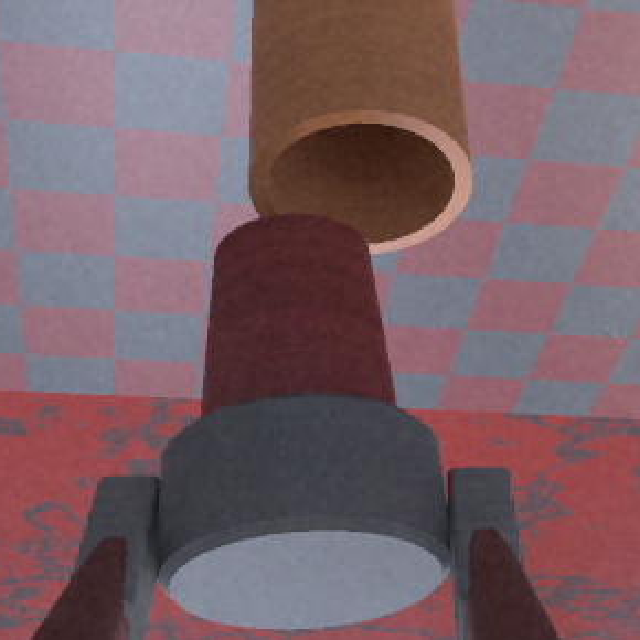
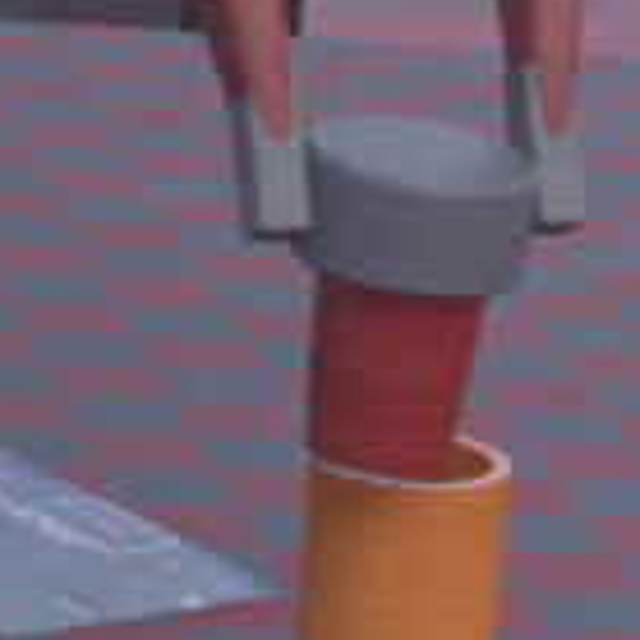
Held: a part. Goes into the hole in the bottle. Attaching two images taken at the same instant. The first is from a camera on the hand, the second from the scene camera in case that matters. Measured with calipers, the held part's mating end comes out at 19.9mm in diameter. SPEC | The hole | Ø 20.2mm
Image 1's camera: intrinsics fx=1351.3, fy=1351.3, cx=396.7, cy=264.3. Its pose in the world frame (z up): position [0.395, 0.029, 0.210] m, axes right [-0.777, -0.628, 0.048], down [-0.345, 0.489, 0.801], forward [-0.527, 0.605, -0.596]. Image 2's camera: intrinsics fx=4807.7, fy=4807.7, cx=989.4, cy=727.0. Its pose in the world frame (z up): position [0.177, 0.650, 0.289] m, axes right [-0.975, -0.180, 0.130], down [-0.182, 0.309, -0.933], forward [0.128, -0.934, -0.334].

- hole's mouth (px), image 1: (360, 187)
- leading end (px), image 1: (292, 258)
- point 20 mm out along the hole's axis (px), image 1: (367, 343)
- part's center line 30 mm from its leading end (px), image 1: (303, 513)
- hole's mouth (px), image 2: (411, 457)
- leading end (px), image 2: (376, 452)
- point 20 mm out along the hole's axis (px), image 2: (426, 296)
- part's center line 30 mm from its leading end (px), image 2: (412, 209)
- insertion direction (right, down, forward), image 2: [-0.13, 0.93, 0.33]
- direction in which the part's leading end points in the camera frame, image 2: [-0.18, 0.91, 0.36]
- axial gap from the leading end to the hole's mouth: 3 mm
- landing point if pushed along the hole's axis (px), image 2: (374, 479)
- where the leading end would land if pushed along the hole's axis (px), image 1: (292, 234)
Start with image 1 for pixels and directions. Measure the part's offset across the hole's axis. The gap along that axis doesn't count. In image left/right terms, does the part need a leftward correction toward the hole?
No
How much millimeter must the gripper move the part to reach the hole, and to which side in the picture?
8 mm to the right
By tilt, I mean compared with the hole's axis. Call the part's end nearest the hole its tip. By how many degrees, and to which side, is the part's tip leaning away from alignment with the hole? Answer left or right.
2 degrees, left
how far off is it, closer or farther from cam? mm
farther, 8 mm
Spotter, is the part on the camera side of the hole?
No
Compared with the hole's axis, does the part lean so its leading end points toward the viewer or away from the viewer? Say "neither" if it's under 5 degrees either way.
neither
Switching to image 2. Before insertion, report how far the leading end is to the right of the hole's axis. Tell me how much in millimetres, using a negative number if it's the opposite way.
-4
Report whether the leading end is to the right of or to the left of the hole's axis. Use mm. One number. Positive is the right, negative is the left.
-4
